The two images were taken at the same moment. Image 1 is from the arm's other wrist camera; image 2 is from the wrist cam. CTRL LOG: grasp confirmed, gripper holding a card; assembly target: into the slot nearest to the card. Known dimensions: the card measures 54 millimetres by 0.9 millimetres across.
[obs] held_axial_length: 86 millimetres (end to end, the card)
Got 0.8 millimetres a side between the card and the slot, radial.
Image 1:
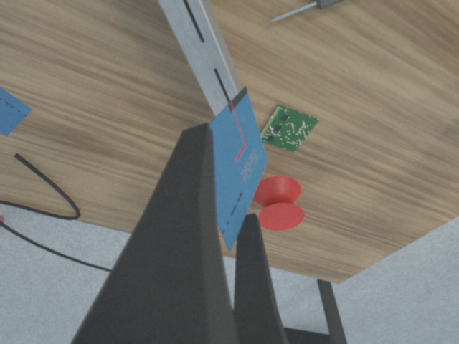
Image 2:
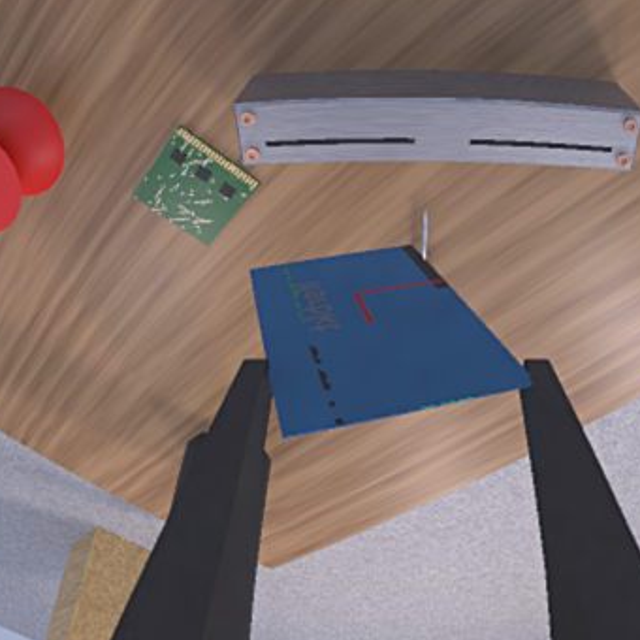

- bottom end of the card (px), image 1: [257, 125]
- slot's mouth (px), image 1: [228, 99]
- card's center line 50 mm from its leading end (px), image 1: [234, 163]
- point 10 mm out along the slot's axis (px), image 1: [228, 106]
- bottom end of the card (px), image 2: [332, 256]
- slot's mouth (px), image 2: [339, 141]
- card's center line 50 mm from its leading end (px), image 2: [370, 327]
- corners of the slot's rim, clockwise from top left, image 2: [265, 141], [415, 137], [415, 143], [266, 147]
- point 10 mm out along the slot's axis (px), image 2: [337, 152]
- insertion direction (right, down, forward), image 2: [0.00, -0.70, 0.72]
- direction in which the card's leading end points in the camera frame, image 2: [-0.29, -0.48, 0.83]
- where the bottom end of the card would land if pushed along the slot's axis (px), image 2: [342, 189]
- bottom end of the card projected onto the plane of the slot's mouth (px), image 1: [252, 91]
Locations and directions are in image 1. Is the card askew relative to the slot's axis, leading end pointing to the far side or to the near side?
far side
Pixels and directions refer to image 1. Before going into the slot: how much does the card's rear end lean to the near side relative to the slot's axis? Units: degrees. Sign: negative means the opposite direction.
13
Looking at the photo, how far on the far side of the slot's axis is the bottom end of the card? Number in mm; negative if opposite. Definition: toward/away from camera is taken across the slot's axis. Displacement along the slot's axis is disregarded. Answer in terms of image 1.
-5.6
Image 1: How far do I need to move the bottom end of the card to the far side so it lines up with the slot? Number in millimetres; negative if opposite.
5.6
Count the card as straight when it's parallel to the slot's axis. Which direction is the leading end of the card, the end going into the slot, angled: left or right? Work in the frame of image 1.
right
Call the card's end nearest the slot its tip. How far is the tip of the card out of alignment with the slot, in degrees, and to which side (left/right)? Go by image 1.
17 degrees, right
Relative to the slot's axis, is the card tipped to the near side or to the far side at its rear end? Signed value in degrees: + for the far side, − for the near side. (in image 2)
-17
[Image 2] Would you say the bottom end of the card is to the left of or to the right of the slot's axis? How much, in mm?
right, 4.2 mm
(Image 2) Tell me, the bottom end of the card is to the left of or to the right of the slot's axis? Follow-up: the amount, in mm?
right, 4.2 mm
